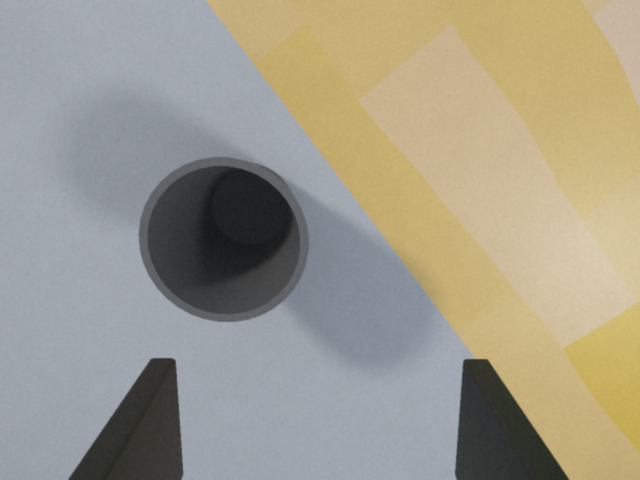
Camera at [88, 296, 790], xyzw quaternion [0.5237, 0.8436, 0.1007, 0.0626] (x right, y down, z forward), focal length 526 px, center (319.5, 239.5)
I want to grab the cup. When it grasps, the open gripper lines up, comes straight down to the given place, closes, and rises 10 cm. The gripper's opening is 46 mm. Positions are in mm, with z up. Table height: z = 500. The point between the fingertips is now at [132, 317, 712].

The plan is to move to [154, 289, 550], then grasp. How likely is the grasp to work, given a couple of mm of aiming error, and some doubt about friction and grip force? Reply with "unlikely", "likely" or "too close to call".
unlikely

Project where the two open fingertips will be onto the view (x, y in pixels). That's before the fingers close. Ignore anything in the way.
[195, 235] and [293, 235]

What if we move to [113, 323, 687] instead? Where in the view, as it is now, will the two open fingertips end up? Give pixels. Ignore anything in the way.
[275, 283] and [497, 283]
